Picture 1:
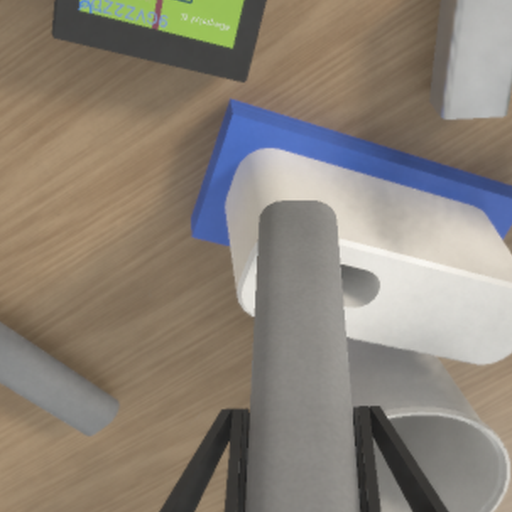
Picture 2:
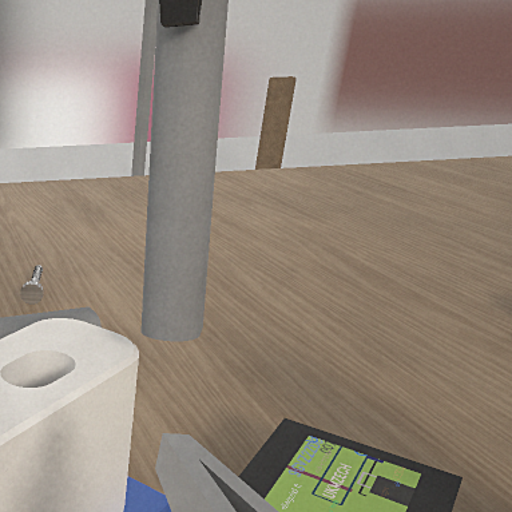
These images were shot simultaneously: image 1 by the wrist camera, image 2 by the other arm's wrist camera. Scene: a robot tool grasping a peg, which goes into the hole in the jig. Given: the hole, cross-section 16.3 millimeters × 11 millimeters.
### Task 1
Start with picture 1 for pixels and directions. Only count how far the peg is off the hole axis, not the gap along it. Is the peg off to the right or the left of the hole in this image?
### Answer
The left

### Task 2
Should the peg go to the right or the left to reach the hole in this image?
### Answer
The right

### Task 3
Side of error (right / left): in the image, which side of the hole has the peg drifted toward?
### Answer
Left

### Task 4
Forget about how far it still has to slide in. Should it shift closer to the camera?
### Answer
No

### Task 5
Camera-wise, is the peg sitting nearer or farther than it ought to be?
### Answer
nearer

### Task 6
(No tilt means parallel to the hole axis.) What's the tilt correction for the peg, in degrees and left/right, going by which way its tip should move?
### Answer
8° left

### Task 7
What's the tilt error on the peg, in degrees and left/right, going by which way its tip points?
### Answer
8° right

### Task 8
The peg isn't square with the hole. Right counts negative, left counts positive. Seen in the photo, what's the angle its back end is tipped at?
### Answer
8°

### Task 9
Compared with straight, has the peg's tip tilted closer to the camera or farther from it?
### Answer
Closer to the camera.

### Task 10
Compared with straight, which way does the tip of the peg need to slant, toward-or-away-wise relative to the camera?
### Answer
Away from the camera

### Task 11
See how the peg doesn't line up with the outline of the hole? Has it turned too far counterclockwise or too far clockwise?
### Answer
counterclockwise
